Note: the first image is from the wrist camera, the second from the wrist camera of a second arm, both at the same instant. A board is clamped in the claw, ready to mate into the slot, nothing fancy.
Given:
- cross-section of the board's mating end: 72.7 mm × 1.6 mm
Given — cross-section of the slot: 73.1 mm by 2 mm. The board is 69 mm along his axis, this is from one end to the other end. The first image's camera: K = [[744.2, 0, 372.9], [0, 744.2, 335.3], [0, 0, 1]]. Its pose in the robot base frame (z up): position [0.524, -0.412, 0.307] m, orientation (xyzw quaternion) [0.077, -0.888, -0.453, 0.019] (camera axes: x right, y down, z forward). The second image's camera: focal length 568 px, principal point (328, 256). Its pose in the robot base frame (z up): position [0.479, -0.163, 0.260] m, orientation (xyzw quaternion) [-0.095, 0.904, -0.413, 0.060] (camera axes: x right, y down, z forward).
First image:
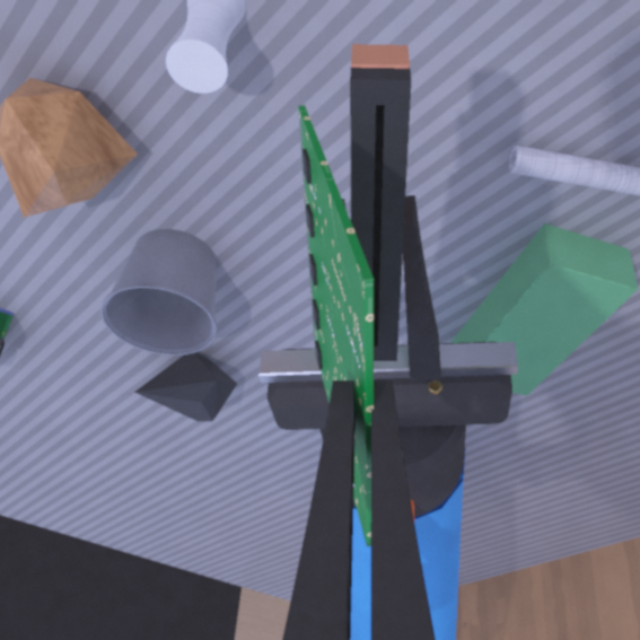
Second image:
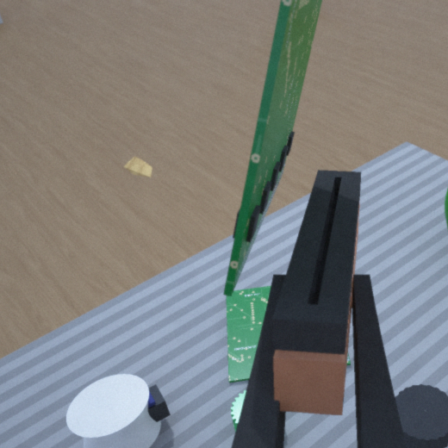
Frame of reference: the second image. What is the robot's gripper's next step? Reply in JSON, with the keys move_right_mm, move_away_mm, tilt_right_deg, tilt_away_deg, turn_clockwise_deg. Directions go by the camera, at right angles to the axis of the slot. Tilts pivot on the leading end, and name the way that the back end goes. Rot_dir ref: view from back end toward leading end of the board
{"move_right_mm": 17.1, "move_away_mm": -2.4, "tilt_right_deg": -13, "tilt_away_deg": 1, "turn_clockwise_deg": 1}
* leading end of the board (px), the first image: (310, 240)
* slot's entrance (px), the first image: (377, 240)
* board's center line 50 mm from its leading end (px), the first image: (349, 368)
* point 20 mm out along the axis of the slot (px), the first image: (377, 286)
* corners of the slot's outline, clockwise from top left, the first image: (375, 109), (384, 109), (378, 343), (371, 343)
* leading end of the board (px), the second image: (259, 221)
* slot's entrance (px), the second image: (328, 226)
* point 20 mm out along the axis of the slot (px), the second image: (330, 148)
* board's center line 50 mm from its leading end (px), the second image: (304, 11)
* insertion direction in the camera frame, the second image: [-0.02, 0.89, 0.46]
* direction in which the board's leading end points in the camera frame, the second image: [-0.25, 0.85, 0.46]
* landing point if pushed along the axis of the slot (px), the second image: (259, 222)
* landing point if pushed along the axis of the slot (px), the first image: (310, 239)
